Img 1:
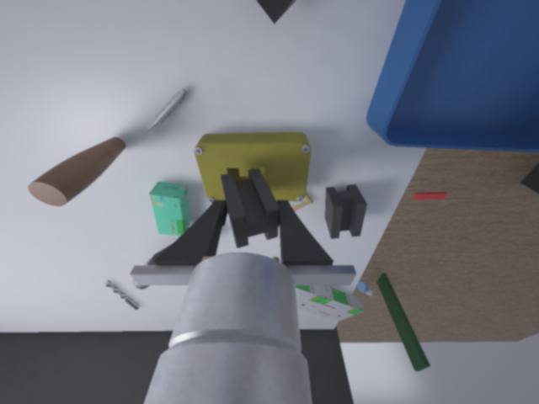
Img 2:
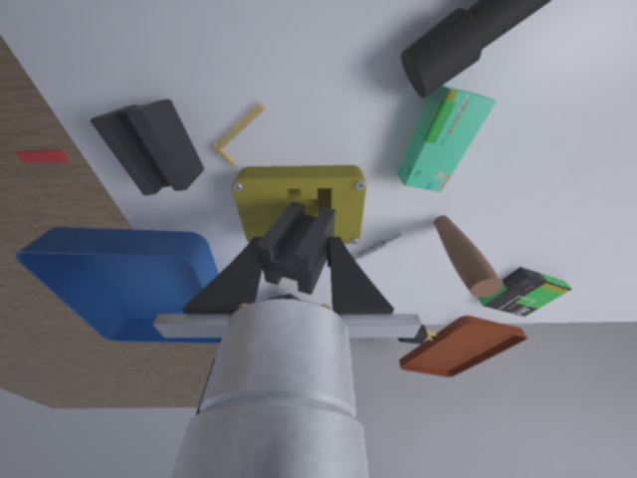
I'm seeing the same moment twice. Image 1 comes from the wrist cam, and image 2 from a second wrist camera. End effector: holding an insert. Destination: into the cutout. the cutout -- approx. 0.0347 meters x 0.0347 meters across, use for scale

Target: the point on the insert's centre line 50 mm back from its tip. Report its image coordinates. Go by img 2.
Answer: (286, 268)
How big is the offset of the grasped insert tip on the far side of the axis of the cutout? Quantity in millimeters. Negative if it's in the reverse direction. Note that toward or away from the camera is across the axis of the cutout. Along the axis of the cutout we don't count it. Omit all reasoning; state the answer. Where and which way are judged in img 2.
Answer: 5.6
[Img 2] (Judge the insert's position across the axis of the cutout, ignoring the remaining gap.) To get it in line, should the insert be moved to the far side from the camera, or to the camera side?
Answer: To the camera side, 5.6 mm.
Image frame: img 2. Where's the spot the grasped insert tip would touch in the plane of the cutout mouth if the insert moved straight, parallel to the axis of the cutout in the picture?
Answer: (314, 213)
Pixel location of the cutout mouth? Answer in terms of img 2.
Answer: (309, 207)
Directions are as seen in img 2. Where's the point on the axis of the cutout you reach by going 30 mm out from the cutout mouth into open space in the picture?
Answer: (308, 232)
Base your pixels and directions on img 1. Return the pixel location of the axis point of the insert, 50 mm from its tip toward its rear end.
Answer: (256, 227)
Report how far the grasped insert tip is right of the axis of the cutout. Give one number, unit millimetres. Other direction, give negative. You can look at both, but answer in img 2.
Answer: 4.0
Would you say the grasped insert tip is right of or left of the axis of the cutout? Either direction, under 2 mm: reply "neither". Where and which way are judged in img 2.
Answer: right
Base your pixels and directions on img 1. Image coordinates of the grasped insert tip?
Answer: (241, 185)
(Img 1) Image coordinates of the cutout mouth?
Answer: (247, 183)
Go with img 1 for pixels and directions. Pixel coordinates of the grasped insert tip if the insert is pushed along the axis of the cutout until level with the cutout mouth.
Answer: (242, 178)
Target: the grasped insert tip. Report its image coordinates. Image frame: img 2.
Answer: (314, 222)
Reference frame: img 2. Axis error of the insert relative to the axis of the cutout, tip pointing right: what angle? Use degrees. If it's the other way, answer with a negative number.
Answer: 19
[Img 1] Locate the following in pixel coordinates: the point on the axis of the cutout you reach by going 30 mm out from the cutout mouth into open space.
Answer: (244, 204)
